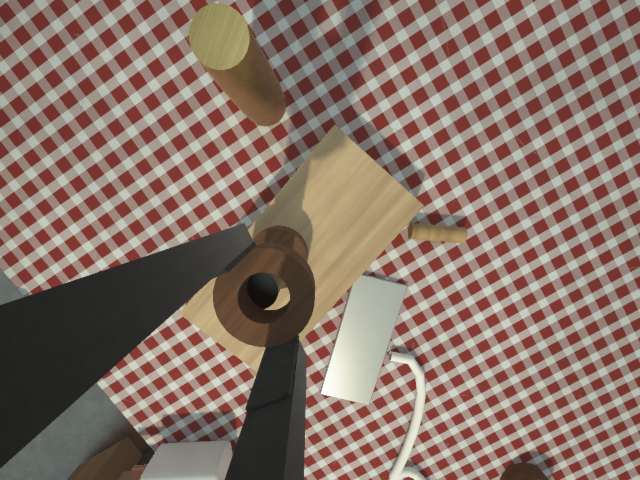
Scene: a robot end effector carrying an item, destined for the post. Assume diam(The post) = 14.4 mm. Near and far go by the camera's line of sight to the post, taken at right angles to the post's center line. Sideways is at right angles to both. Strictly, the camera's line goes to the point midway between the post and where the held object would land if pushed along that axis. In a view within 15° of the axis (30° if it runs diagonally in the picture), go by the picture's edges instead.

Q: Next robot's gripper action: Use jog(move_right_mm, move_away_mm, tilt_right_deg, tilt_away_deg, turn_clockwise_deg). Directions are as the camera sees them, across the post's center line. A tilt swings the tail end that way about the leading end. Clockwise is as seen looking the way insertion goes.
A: jog(-3.3, 4.0, 2, 4, 0)
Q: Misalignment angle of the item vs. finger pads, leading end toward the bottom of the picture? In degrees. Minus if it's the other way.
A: 4
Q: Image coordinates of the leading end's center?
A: (270, 287)
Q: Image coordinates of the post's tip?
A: (258, 290)
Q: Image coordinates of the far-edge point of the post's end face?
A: (249, 307)
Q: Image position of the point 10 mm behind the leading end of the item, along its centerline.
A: (265, 295)
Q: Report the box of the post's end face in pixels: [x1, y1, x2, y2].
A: [238, 271, 278, 309]
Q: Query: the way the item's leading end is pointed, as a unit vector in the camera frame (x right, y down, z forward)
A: [0.00, -0.11, 0.99]
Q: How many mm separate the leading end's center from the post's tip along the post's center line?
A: 2.3 mm
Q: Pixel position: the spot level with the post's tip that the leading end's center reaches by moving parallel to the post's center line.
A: (271, 285)
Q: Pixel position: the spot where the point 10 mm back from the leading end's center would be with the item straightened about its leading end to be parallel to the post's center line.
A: (265, 297)
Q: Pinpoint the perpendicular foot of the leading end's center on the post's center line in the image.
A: (256, 293)
